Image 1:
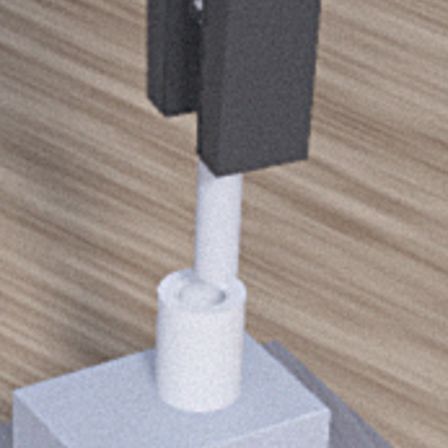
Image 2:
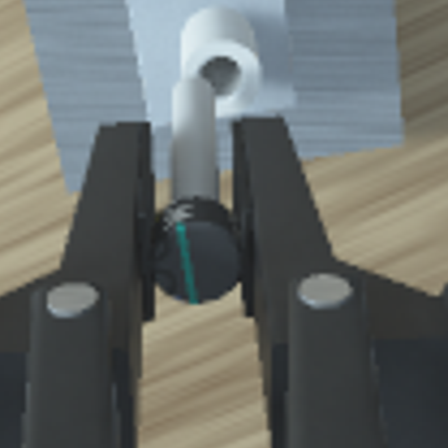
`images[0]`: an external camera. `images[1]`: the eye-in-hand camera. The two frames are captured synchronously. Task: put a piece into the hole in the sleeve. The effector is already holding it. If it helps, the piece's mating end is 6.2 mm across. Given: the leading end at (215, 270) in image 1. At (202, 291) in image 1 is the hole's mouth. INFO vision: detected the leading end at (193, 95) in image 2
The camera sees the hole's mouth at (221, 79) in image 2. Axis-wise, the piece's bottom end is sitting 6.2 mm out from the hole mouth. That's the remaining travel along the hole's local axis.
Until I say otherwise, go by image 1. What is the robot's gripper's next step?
Move the piece 1.8 mm to the left and 4.1 mm further from the camera. Then slide it straight in.
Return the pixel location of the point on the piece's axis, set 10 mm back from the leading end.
(218, 209)
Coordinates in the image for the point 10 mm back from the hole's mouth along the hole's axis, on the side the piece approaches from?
(204, 231)
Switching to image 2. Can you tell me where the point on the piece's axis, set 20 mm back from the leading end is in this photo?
(194, 154)
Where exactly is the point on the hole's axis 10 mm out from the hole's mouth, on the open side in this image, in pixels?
(224, 105)
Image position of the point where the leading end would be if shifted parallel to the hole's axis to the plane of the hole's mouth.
(192, 79)
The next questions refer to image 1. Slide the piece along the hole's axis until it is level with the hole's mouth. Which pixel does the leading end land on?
(214, 307)
